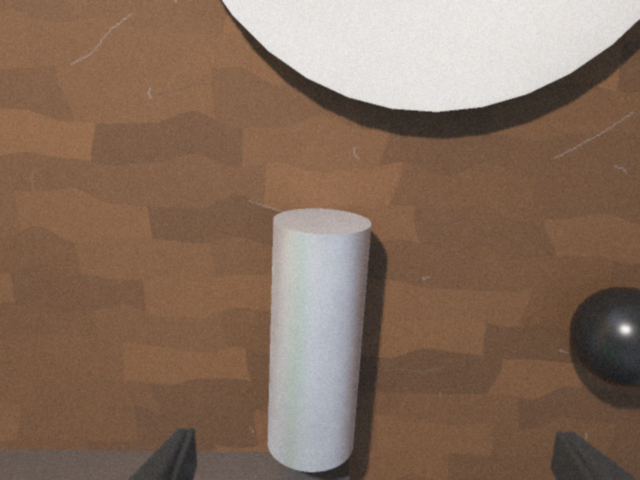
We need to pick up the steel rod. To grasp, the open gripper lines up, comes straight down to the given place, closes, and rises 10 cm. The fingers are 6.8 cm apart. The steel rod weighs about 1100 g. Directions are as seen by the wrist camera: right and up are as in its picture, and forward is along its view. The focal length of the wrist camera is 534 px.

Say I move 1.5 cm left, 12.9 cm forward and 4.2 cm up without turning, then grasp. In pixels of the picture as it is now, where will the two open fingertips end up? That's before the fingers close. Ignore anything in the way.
(231, 233) and (388, 234)

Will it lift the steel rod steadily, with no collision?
No.
